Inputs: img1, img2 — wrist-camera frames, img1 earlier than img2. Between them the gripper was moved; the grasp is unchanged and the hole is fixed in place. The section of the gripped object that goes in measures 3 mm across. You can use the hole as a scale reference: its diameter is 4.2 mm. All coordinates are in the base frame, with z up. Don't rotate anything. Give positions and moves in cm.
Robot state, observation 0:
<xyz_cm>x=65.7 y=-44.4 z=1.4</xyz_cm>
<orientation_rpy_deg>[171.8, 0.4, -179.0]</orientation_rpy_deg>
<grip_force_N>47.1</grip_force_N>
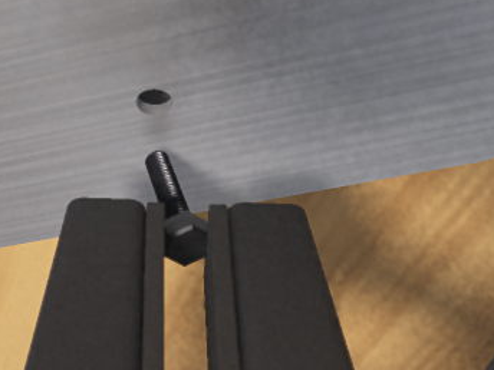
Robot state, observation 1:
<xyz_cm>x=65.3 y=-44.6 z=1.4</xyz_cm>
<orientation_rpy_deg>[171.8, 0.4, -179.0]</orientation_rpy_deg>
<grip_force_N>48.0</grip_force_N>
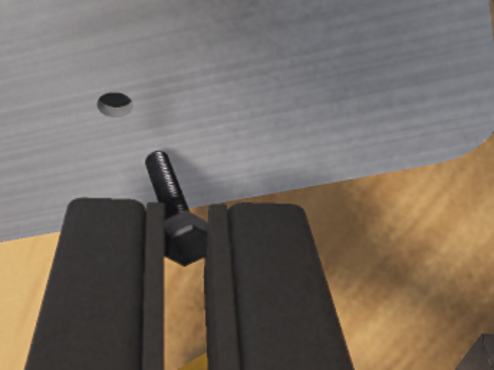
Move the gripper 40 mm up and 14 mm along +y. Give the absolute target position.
x=65.3 y=-43.2 z=5.4
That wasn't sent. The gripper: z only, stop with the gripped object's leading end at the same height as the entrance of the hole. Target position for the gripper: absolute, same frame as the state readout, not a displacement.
x=65.3 y=-44.6 z=1.1
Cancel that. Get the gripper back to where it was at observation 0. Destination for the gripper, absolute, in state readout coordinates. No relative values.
x=65.7 y=-44.4 z=1.4
